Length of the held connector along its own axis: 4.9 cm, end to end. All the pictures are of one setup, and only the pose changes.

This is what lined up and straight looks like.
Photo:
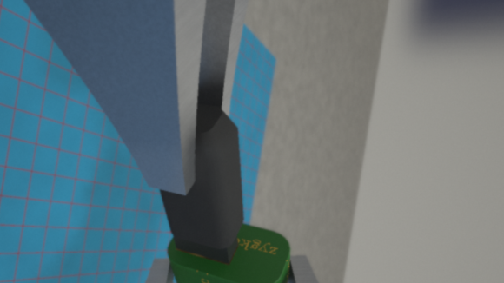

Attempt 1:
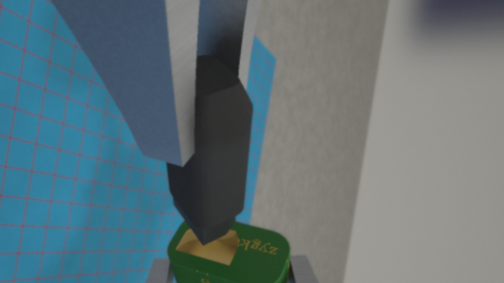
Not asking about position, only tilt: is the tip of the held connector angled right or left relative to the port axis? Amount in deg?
left, 5°

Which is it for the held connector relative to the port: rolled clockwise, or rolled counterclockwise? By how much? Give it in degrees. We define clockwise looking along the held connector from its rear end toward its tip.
clockwise, 36°

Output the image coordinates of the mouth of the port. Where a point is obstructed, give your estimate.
[210, 241]

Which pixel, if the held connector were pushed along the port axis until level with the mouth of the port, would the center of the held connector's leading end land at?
[210, 241]
